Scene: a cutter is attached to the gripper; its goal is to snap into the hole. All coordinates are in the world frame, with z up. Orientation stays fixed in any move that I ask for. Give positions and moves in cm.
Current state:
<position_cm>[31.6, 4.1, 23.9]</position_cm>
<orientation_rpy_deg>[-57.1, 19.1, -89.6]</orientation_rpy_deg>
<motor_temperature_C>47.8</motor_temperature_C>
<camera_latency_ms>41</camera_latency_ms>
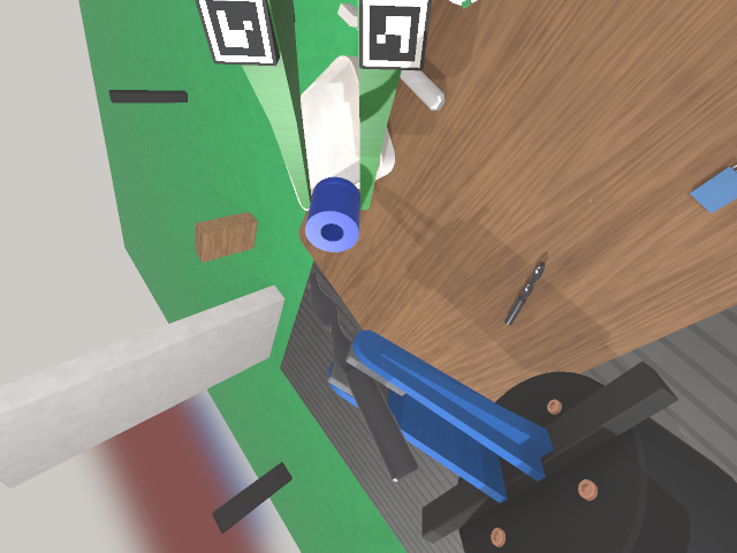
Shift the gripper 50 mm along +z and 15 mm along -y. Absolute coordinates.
[31.6, 2.6, 28.9]
